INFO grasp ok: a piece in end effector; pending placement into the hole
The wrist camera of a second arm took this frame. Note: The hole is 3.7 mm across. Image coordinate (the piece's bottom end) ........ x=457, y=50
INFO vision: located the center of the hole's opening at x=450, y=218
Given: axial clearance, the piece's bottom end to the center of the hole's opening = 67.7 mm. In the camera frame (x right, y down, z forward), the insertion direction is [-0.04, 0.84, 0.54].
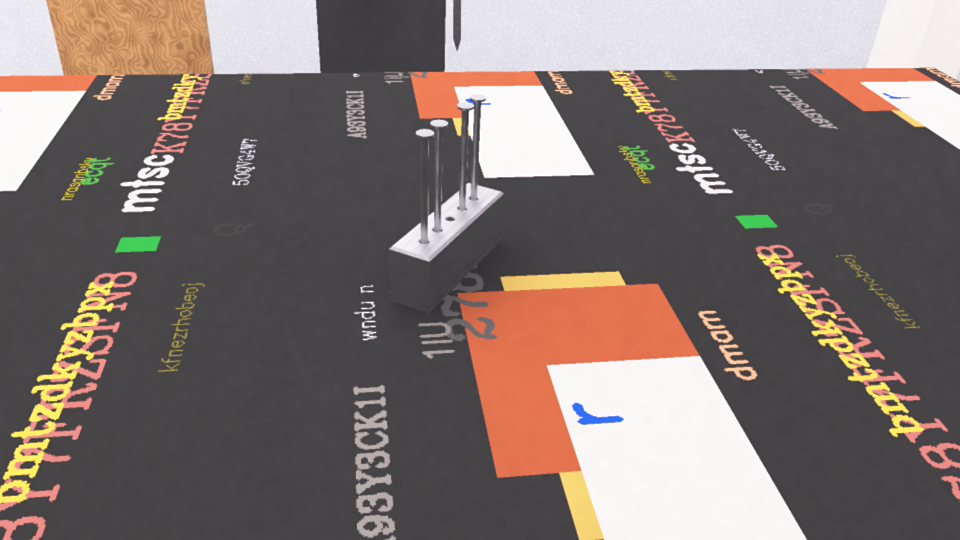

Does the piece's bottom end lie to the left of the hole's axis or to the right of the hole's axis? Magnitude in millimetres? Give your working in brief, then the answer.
Leading end at x=457, y=50, hole at x=450, y=218
Gap along the axis ≈ 67.7 mm
Pushed straight in, it lands at x=452, y=220
Its miss has a component of 2.4 px to the right
Scale that way ≈ 2.54 px/mm
Offset = 2.4 / 2.54 = 0.9 mm
Final answer: 0.9 mm right
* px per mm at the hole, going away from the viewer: 1.2
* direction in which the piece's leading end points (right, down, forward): [-0.01, 0.83, 0.56]
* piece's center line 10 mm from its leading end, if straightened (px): x=457, y=22
